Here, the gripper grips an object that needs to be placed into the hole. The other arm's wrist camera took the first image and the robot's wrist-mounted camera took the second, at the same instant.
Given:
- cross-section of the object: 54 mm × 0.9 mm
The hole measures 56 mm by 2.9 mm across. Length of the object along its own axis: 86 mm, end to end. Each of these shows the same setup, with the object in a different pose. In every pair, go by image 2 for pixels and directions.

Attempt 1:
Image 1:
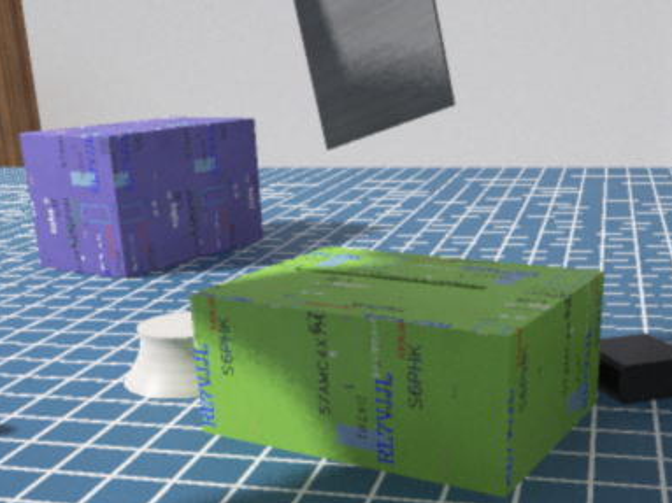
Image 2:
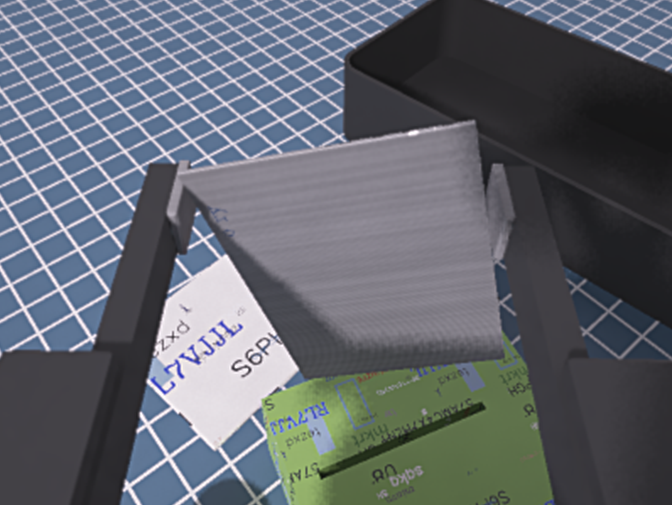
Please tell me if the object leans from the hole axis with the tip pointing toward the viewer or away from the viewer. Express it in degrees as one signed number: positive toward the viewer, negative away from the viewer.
-6

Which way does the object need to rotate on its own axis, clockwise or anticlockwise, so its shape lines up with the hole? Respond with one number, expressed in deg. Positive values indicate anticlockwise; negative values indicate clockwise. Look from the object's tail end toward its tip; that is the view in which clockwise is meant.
24

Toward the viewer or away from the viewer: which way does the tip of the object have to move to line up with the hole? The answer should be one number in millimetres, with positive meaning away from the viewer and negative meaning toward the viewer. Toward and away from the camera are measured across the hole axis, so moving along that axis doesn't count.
-2.5

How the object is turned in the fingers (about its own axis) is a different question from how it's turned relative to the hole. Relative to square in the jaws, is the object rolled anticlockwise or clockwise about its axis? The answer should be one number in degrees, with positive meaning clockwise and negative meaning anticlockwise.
0
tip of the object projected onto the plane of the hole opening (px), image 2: [393, 428]
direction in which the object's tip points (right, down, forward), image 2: [0.25, 0.65, 0.72]

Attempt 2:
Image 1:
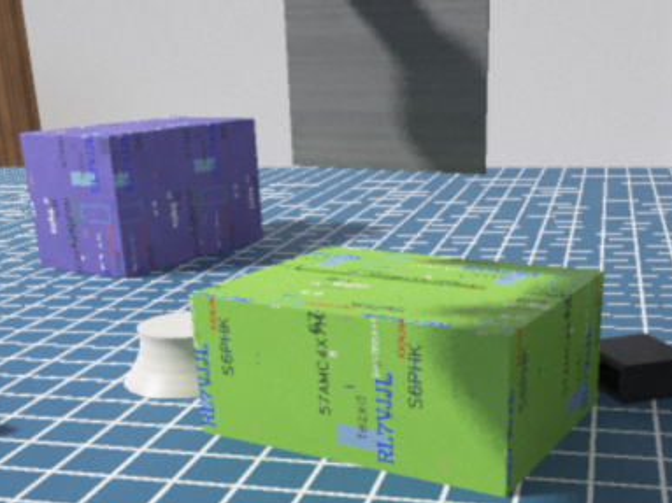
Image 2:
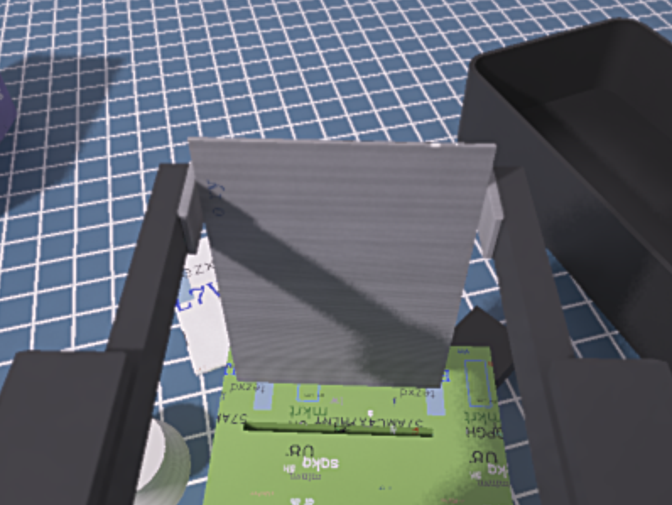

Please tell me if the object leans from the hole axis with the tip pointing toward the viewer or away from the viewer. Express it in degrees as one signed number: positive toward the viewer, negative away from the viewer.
0

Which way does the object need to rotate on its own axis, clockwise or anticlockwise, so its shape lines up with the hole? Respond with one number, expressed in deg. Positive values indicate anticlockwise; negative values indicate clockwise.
0

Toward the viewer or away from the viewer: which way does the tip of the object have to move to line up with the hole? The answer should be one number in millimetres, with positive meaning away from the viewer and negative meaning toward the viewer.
0.0

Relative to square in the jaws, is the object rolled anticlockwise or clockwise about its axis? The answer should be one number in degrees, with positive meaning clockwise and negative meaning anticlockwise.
1
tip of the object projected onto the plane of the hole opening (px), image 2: [338, 429]
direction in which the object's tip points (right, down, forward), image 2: [0.00, 0.71, 0.71]

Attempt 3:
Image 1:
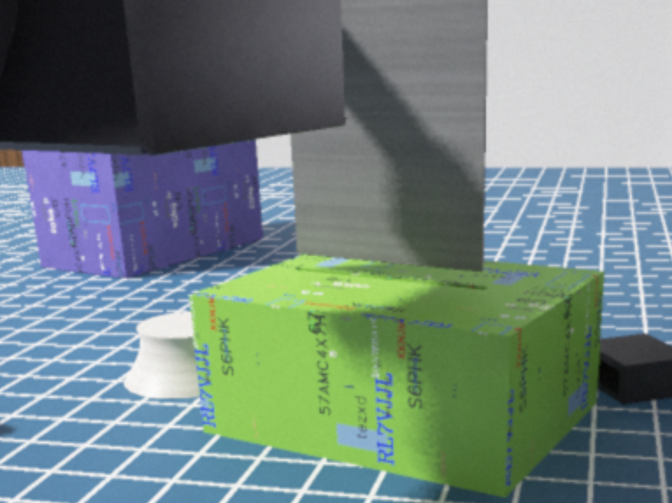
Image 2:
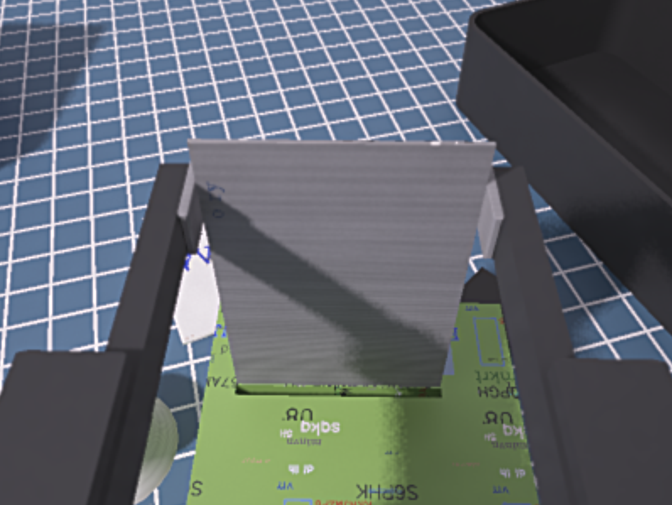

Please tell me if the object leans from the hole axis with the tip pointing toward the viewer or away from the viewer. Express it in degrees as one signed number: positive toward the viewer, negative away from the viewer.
0

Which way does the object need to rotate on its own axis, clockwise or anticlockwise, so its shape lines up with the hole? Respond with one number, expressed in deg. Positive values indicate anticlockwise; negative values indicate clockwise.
0

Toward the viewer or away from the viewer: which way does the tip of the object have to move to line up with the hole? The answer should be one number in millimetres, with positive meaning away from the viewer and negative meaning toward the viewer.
0.0

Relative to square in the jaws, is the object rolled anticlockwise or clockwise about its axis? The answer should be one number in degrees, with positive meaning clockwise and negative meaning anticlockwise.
0
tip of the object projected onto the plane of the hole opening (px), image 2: [338, 391]
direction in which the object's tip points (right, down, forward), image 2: [0.00, 0.71, 0.71]

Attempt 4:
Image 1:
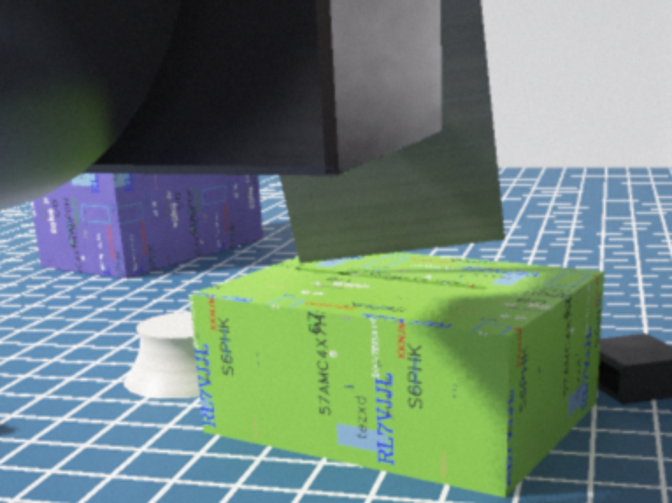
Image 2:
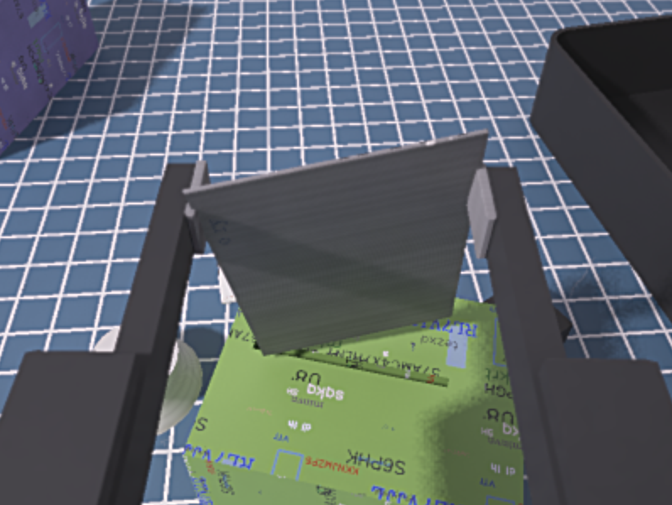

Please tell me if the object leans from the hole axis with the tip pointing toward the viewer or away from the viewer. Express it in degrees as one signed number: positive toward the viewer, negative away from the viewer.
-13

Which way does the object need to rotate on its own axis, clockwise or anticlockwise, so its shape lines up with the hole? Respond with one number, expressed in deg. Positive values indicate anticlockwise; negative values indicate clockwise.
-23

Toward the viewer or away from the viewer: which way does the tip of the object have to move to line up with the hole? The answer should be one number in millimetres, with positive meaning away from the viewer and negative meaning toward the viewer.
-5.5

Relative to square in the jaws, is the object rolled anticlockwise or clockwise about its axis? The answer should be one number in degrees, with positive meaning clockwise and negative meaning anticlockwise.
-12
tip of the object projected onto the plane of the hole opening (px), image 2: [357, 346]
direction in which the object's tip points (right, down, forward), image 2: [0.08, 0.55, 0.83]
